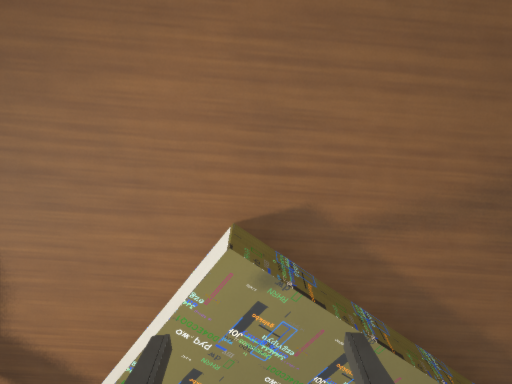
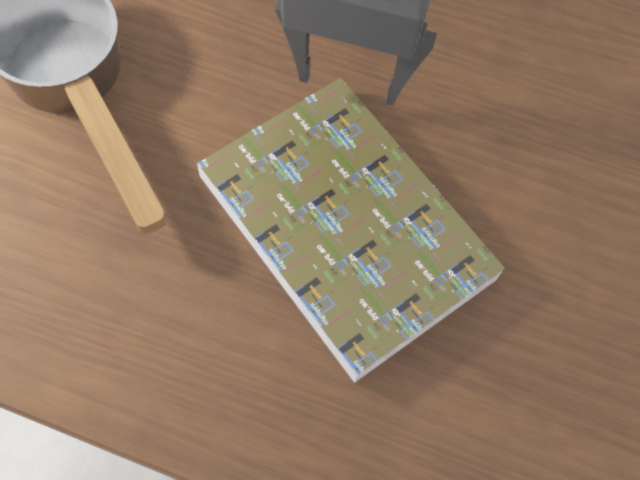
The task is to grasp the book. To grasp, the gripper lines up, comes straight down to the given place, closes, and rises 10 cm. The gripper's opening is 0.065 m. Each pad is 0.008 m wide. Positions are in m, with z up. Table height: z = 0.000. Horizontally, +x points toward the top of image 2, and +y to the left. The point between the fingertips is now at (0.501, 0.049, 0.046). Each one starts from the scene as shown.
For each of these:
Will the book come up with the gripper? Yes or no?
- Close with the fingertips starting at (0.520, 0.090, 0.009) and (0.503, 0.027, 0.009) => No
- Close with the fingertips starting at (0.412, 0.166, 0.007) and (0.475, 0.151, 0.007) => No
